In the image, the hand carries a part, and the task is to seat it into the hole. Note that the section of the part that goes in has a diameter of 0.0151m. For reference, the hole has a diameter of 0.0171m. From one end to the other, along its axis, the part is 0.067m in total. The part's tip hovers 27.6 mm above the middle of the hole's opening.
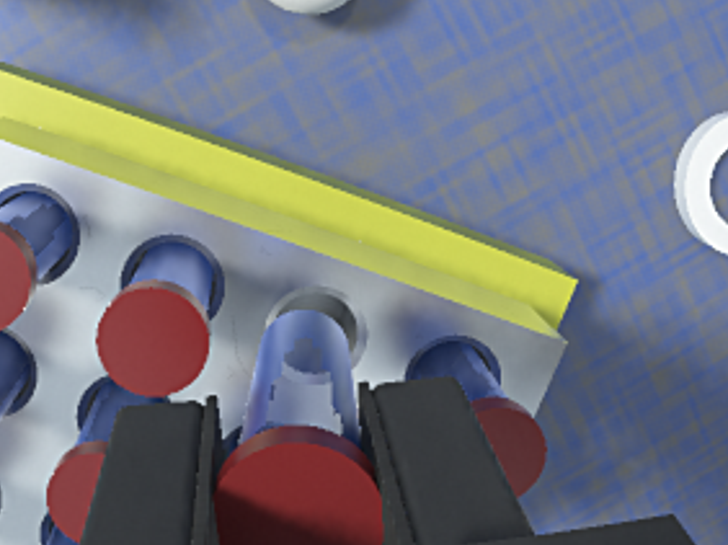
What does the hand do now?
Tilt the part's rear end 3 deg right and 3 deg away from the camera, pivoting on its tip. Shift the part 2.6 mm right and 6.3 mm away from the camera. Then push it straight in.
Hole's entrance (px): (315, 336)
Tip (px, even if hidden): (304, 351)
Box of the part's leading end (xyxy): [264, 312, 344, 390]
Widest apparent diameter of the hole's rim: 86 px
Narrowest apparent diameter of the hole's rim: 82 px
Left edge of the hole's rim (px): (273, 344)
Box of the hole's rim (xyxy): [272, 294, 358, 376]
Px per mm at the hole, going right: 5.1
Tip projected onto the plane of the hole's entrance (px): (297, 308)
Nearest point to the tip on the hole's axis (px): (325, 383)
